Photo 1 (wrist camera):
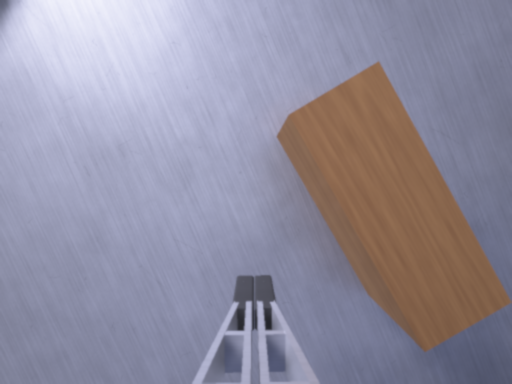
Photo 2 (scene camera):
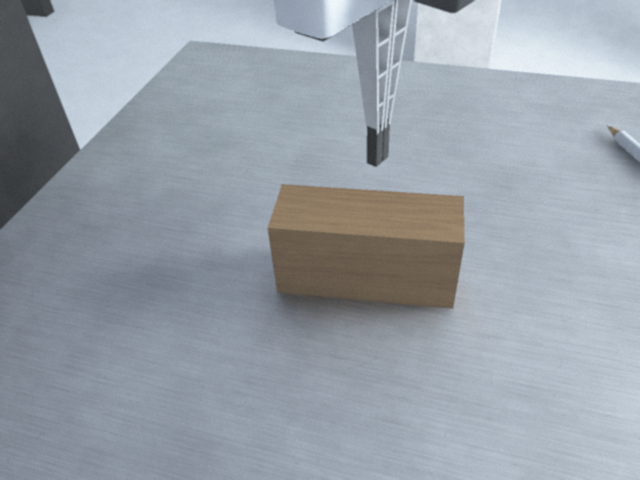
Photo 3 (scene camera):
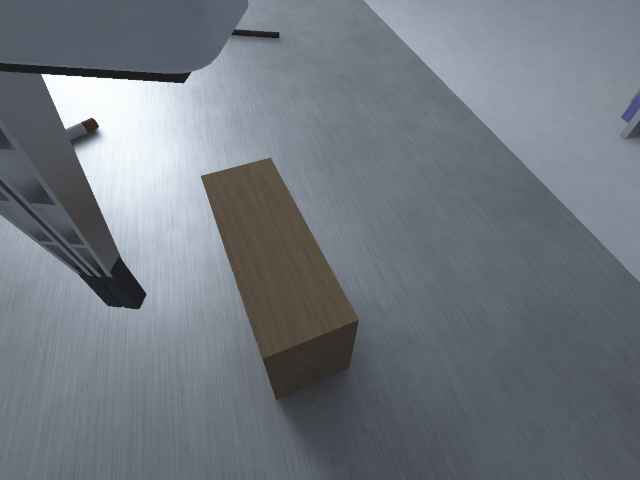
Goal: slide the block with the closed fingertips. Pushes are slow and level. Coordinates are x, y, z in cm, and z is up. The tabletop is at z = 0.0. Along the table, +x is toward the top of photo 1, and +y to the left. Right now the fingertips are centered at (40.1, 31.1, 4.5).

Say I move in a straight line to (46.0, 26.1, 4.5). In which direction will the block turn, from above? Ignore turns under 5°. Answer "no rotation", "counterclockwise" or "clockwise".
clockwise

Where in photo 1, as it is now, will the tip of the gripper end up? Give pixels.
(366, 155)
